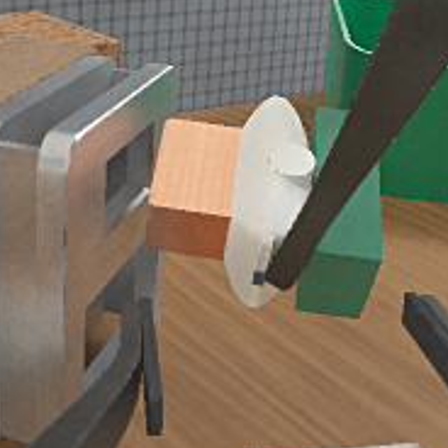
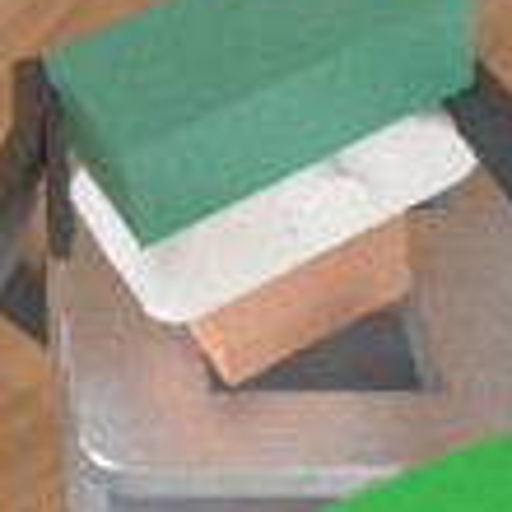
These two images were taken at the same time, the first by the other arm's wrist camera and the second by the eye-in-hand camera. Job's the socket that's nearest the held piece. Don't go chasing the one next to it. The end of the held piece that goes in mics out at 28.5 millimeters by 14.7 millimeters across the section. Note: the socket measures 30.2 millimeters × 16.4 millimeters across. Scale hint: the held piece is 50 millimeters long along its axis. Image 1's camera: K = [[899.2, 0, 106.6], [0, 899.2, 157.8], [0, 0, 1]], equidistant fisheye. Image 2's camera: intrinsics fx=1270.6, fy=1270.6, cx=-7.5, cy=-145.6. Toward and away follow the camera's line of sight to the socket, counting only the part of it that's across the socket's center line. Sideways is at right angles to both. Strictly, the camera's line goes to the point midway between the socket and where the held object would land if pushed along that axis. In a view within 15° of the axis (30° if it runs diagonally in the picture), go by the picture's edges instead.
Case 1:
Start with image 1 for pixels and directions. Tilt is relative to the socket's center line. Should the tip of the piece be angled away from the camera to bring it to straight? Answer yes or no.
yes
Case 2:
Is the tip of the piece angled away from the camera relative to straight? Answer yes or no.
no
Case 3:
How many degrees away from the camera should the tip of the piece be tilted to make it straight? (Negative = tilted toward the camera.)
13°
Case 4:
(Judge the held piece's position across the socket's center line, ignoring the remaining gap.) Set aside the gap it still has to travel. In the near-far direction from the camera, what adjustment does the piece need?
Move it nearer the camera.
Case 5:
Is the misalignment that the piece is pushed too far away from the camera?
Yes
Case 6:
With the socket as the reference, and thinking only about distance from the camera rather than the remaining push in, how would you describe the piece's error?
Further from the camera than the target
